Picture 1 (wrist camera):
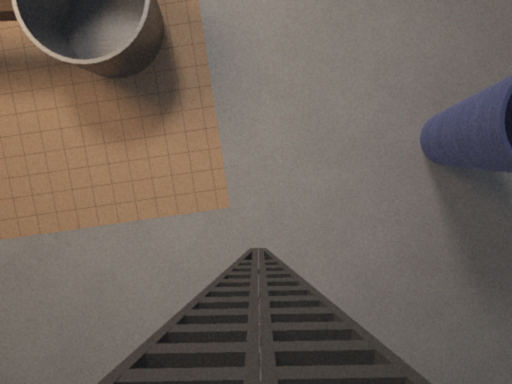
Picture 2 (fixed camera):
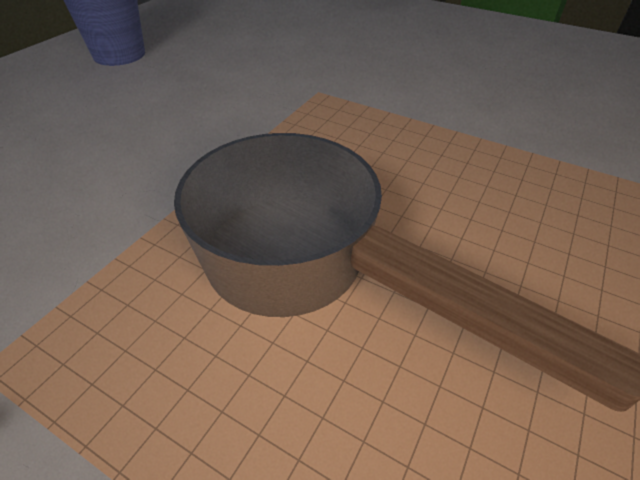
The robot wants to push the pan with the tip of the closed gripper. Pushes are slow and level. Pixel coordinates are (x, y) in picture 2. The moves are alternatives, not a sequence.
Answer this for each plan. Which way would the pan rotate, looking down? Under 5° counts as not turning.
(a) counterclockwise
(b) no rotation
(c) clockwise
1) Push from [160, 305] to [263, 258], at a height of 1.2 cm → b
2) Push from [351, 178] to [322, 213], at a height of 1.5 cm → b
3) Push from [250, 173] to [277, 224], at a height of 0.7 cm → b
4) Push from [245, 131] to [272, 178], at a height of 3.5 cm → b
